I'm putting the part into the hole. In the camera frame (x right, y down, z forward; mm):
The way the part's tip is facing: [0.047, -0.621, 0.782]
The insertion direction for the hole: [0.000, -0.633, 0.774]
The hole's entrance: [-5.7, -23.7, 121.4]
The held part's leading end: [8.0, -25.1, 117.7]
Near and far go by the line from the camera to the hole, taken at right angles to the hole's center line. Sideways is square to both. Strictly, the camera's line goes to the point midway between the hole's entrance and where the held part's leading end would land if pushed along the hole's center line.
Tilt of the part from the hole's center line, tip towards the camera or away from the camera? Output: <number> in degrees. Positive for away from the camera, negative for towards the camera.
1
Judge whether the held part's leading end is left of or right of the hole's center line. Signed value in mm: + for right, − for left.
14
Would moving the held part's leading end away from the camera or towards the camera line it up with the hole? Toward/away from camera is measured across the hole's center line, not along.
Away
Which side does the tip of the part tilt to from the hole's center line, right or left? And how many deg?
Right, 3°
